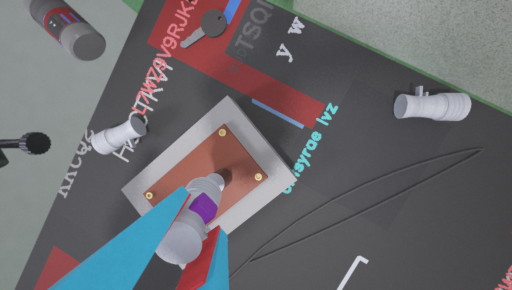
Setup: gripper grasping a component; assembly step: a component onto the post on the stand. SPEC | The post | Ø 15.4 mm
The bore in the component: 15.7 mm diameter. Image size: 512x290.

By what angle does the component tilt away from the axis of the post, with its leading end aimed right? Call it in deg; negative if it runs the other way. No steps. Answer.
-7

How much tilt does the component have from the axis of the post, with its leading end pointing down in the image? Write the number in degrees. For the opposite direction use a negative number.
-11

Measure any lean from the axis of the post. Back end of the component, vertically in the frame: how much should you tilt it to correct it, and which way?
11°, up
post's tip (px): [214, 183]
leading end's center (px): [203, 193]
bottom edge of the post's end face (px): [214, 193]
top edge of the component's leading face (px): [202, 176]
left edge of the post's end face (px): [204, 183]
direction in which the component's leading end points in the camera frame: [0.00, -0.23, 0.97]
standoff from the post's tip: 25 mm
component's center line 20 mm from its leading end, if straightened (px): [189, 204]
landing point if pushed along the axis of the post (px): [216, 184]
